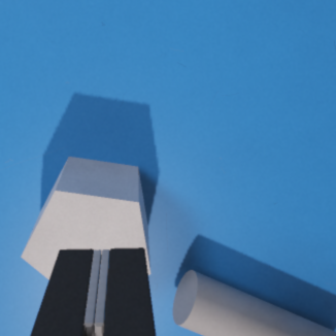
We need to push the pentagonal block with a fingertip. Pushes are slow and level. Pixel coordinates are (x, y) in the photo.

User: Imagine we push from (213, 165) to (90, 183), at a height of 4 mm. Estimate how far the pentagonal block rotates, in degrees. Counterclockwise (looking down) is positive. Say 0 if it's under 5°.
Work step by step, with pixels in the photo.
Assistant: In the photo, it goes mostly left.
The center of mass is at (93, 223). Projected to the push's height, it's at (96, 208).
The push's line passes above the center of mass.
Pushing left, above the center of mass, turns it counterclockwise.
Answer: 46
